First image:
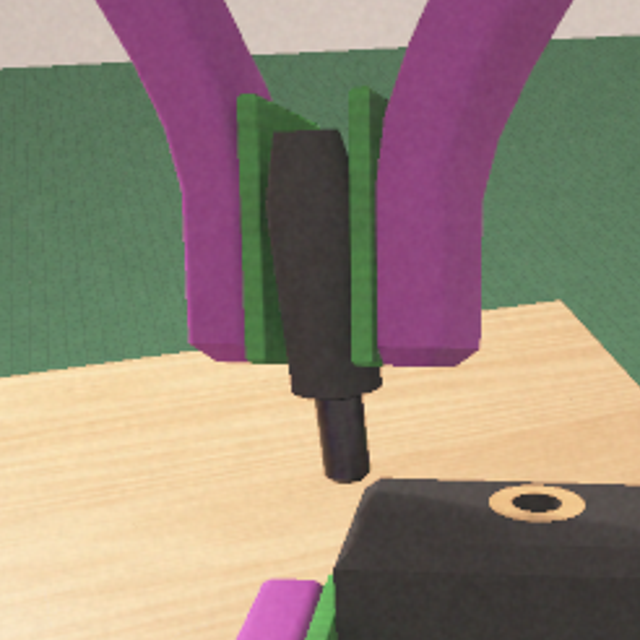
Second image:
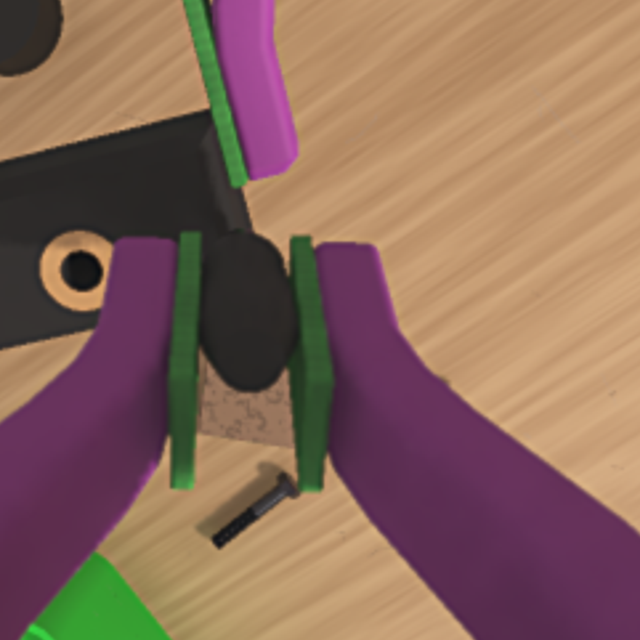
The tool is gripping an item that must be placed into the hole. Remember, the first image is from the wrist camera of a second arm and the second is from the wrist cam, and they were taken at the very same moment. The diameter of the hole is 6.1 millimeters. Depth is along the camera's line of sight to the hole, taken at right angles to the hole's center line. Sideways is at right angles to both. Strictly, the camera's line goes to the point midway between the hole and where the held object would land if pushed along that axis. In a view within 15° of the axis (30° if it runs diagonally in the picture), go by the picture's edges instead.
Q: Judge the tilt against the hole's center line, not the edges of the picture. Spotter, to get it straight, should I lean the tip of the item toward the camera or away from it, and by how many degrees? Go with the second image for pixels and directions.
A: Toward the camera, 2°

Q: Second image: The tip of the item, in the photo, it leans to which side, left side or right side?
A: left

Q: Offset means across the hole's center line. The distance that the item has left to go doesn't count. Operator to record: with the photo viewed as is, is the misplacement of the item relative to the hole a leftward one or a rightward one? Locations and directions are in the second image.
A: Rightward

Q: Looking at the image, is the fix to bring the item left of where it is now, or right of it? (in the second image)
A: The fix is to bring it left.

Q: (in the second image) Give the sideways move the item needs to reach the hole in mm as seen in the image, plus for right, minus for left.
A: -18.3 mm

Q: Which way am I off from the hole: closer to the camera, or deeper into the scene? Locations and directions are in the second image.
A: Closer to the camera.
